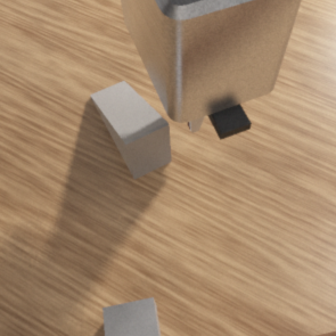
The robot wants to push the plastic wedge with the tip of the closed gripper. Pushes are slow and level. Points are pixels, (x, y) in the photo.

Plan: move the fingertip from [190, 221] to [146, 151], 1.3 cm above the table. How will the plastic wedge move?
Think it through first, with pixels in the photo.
In the photo, it goes mostly up.
The center of mass is at [133, 127].
The push's line passes through the center of mass.
Pushing up, through the center of mass, slides it with almost no turn.
Answer: It slides along with almost no turn.
